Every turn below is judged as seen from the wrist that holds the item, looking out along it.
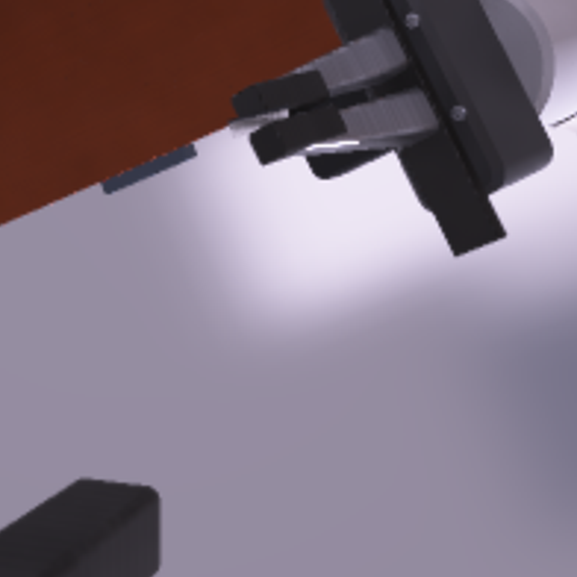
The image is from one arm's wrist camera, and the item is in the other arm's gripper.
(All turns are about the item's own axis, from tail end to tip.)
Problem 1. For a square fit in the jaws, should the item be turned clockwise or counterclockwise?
Clockwise
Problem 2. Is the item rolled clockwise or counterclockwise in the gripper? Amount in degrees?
Counterclockwise, 10°
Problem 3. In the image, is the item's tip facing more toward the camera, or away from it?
Toward
